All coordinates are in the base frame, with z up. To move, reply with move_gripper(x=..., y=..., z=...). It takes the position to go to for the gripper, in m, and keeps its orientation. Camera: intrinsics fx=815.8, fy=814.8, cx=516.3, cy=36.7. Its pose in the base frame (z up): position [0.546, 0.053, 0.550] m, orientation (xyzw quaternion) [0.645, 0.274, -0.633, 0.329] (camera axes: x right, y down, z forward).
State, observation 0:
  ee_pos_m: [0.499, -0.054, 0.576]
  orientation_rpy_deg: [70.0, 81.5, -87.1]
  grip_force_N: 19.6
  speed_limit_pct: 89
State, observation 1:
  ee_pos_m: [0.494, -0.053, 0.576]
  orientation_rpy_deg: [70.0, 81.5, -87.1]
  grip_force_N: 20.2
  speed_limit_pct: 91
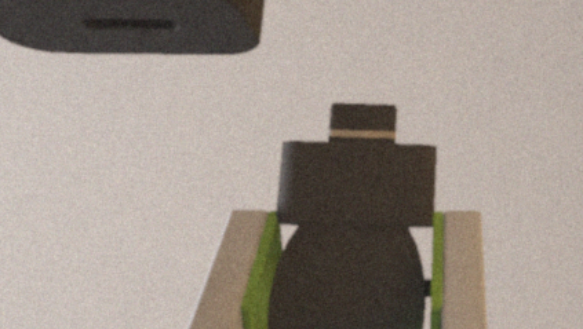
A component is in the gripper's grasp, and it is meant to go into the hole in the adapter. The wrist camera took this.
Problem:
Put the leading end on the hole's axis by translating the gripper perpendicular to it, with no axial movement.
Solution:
move_gripper(x=0.500, y=-0.029, z=0.599)
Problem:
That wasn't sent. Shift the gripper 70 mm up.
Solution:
move_gripper(x=0.494, y=-0.053, z=0.646)
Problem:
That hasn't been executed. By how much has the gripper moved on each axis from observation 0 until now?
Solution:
[-0.005, 0.001, 0.000]
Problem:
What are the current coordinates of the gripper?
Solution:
[0.494, -0.053, 0.576]
